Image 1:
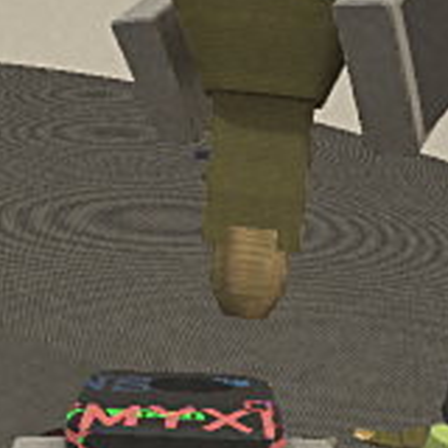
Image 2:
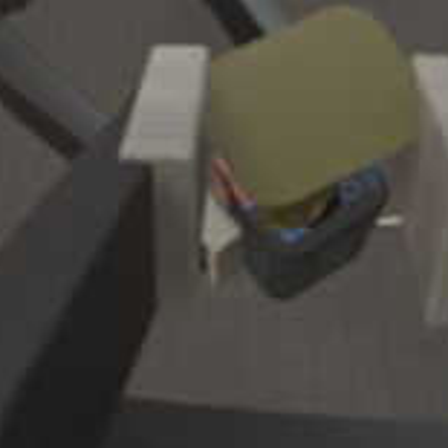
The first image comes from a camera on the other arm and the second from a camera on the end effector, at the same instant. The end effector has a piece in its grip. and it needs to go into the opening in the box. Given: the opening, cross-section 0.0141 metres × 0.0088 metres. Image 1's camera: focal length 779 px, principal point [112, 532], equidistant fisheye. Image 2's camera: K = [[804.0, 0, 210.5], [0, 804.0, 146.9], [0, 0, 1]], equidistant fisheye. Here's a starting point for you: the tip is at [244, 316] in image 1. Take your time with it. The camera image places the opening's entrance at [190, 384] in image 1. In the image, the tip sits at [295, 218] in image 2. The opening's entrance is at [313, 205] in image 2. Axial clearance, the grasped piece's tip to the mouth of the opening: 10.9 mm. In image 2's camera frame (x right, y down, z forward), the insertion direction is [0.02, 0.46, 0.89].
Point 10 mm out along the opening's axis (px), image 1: [192, 324]
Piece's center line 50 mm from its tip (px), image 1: [270, 13]
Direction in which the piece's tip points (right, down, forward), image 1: [-0.06, 0.90, 0.43]
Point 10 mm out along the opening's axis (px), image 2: [318, 186]
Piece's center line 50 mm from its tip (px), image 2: [310, 105]
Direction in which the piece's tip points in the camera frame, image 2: [0.05, 0.41, 0.91]
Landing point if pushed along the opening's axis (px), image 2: [291, 238]
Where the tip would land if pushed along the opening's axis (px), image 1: [240, 381]
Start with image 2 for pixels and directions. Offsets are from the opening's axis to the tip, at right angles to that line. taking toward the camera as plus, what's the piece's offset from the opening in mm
+9 mm
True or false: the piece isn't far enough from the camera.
True
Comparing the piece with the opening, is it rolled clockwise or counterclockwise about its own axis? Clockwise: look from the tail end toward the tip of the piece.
Clockwise
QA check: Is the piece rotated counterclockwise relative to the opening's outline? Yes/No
No
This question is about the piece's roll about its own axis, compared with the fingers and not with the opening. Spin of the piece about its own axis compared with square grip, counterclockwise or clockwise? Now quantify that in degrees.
Counterclockwise, 30°
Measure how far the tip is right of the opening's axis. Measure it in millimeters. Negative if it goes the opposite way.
-3
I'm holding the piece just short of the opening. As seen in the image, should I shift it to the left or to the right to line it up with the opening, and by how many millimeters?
To the right, 3 mm
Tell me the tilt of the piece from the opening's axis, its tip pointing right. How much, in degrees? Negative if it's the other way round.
1
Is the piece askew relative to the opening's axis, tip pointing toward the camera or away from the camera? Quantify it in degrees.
Away, 3°
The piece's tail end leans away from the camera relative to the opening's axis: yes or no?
No
